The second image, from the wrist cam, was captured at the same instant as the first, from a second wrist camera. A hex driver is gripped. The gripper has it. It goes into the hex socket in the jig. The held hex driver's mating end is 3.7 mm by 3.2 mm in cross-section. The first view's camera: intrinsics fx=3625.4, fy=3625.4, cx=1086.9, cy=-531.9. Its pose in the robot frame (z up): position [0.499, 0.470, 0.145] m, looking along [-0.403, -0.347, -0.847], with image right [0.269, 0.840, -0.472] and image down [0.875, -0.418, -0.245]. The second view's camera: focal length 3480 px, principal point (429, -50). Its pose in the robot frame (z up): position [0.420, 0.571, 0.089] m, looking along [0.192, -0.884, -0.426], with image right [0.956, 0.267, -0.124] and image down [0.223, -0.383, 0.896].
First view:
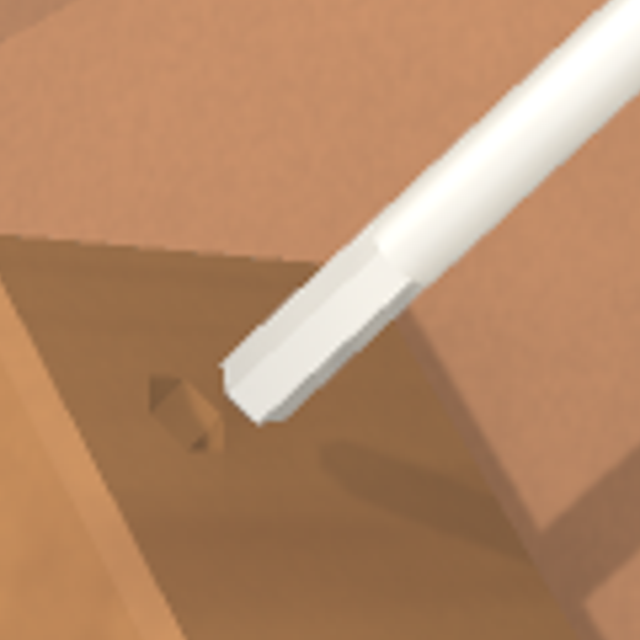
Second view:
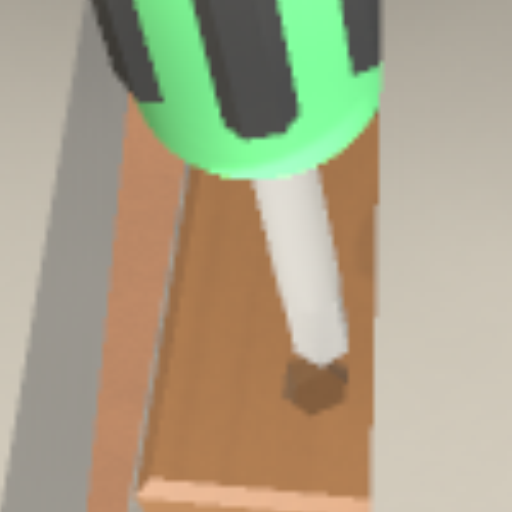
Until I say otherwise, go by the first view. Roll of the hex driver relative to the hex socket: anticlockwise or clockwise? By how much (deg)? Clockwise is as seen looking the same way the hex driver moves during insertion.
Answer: 7° anticlockwise

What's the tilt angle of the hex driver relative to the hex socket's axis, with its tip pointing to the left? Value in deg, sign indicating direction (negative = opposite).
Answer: 2

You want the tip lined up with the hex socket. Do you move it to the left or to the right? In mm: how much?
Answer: 1.4 mm left

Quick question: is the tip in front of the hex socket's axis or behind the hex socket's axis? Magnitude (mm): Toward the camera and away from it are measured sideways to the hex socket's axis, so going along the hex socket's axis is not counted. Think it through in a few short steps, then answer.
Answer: The first view: tip at (249, 394), hex socket at (186, 413)
The second view: tip at (321, 339), hex socket at (315, 381)
Let g be the gap along the axis, d the offset away from the first view's camera, and s the offset to the right in the first view
s ≈ 1.4 mm
In the first view it looks 2.4 mm out along the axis: 0.86 g + 0.5 d = 2.4
In the second view it looks 2.3 mm out along the axis: 0.35 g + 0.94 d + 0.04 s = 2.3
Solving: g = 1.8 mm, d = 1.7 mm
Final answer: 1.7 mm behind
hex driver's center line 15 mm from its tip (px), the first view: (485, 175)
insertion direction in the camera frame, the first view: [-0.69, 0.70, 0.18]
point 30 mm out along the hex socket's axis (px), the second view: (249, 203)
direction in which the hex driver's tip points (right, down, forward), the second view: [0.04, 0.43, 0.90]
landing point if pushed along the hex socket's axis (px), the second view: (325, 348)
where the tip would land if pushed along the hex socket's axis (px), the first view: (224, 420)
